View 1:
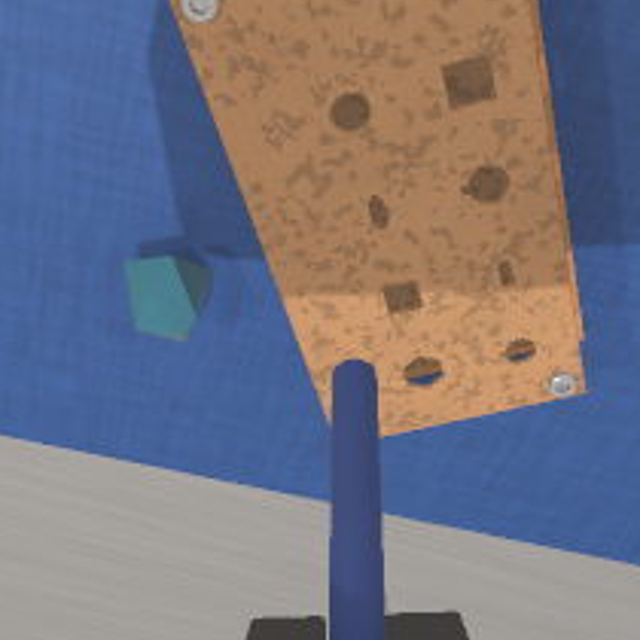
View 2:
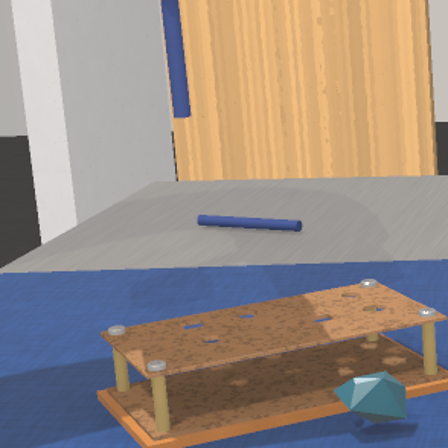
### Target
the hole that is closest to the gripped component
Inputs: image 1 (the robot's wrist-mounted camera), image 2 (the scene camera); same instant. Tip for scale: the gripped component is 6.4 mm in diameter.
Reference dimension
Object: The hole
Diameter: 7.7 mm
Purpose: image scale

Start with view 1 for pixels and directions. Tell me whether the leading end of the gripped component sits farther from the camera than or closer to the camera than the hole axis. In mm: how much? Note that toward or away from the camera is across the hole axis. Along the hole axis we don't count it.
Closer, 3.3 mm

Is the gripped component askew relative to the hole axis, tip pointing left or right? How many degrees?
Right, 1 degree

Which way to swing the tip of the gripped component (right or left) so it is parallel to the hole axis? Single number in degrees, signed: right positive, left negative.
-1

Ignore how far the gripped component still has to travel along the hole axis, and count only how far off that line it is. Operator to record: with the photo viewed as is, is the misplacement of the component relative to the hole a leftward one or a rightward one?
Leftward

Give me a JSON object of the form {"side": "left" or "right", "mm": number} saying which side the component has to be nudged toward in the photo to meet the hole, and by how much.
{"side": "right", "mm": 1.6}
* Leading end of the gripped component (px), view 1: (354, 376)
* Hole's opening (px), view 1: (351, 114)
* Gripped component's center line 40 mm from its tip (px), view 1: (356, 593)
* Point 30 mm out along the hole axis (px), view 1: (355, 192)
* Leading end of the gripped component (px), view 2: (182, 116)
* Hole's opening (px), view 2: (212, 339)
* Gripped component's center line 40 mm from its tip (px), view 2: (170, 6)
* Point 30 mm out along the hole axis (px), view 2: (205, 263)
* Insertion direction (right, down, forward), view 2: [0.08, 0.96, 0.25]
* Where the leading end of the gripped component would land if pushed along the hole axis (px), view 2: (204, 341)
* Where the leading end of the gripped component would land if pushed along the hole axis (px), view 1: (342, 99)

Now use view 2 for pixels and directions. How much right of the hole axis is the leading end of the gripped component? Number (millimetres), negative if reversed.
-3.1

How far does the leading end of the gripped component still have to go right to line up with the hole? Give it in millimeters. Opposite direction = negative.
3.1
